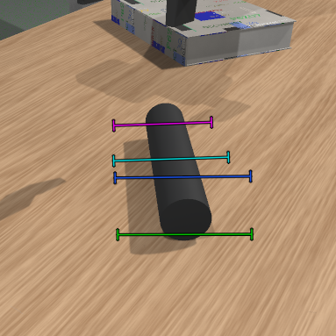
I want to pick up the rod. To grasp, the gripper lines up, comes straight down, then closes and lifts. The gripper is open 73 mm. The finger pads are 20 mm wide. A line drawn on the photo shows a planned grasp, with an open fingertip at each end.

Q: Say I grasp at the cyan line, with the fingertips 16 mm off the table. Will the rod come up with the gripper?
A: Yes.
